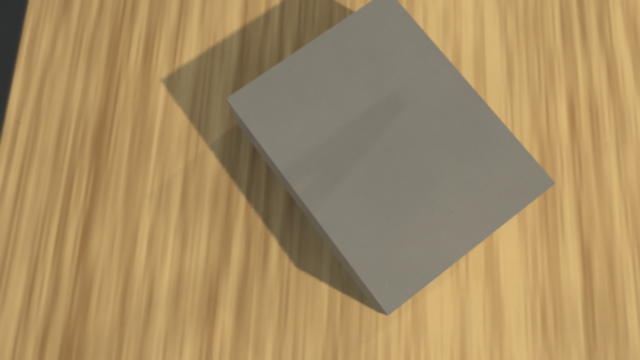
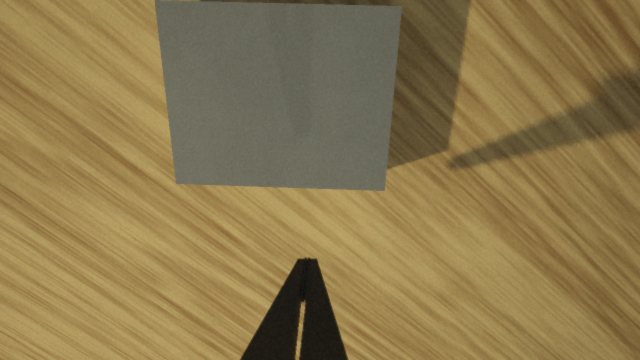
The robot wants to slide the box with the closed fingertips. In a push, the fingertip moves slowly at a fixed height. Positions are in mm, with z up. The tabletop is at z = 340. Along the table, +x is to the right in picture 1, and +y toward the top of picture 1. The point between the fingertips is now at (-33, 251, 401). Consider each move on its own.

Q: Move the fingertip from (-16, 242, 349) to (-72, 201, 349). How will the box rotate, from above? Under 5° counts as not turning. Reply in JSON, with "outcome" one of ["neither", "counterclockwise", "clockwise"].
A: {"outcome": "neither"}

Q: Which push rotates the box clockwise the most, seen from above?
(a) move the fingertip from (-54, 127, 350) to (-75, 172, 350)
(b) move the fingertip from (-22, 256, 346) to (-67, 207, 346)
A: (a)

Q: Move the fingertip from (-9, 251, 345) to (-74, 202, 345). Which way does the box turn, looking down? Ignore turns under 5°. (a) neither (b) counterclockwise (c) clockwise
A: a

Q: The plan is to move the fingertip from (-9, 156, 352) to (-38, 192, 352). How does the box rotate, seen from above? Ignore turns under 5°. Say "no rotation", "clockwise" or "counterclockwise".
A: counterclockwise

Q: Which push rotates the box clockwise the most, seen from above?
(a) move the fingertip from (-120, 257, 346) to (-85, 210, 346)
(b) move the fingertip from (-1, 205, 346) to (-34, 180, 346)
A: (b)

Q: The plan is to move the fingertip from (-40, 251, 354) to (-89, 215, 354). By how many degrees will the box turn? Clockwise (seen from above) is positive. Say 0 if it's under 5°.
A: -24

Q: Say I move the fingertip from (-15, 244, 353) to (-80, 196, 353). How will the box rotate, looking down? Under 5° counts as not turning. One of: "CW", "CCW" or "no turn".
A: no turn

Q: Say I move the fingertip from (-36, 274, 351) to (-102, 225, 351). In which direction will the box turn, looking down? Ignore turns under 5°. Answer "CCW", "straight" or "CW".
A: CCW

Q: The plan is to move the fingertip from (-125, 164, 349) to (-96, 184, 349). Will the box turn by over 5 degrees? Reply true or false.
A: false

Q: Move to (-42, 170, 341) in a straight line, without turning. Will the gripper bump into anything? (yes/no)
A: yes
